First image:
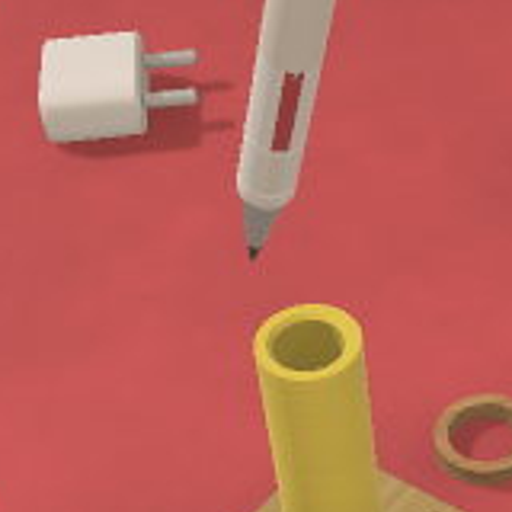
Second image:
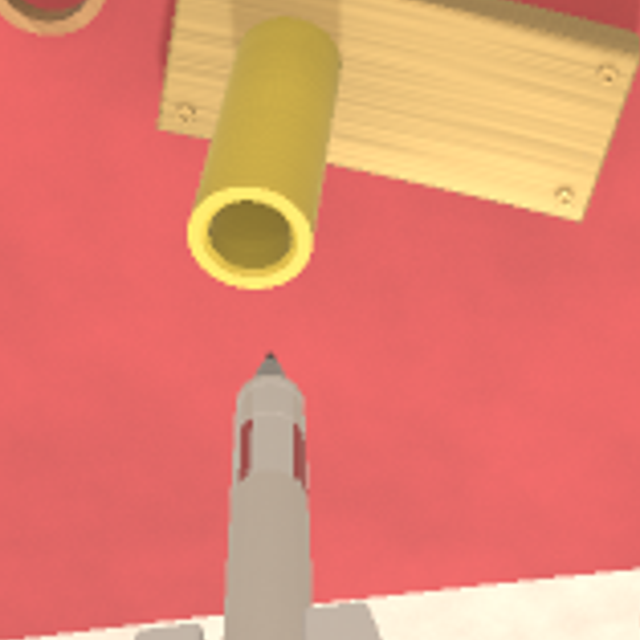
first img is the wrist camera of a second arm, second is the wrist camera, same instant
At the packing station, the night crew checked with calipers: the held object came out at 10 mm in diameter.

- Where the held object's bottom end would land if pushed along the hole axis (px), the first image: (268, 355)
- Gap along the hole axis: 24.7 mm
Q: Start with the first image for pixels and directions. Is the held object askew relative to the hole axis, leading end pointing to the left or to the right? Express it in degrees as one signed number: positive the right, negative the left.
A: -12
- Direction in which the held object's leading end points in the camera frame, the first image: [-0.18, 0.45, 0.88]
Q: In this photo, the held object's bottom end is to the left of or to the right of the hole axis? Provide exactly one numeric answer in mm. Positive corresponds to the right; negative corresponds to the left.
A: -7.8
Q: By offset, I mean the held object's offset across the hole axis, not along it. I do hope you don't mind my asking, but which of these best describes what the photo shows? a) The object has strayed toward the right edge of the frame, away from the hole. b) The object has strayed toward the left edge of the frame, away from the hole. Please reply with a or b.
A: b
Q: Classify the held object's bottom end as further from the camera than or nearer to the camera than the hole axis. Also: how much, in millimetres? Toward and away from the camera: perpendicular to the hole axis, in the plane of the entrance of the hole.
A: Nearer, 2.1 mm
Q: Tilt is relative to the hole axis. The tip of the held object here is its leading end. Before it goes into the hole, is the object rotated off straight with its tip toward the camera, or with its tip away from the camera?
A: It's rotated with its tip away from the camera.
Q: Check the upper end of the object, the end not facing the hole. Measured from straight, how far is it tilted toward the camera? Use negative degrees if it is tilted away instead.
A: 16°
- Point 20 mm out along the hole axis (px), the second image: (234, 309)
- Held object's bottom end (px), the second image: (270, 355)
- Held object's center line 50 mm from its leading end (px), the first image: (286, 76)
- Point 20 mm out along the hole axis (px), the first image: (296, 263)
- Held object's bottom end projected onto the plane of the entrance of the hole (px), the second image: (286, 266)
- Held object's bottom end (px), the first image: (252, 258)
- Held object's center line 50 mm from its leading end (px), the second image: (269, 483)
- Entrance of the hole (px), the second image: (249, 238)
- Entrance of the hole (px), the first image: (307, 341)
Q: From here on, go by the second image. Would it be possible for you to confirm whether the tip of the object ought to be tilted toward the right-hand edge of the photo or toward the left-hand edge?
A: It ought to be tilted toward the right-hand edge.
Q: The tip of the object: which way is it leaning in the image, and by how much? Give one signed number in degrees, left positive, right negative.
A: 3°
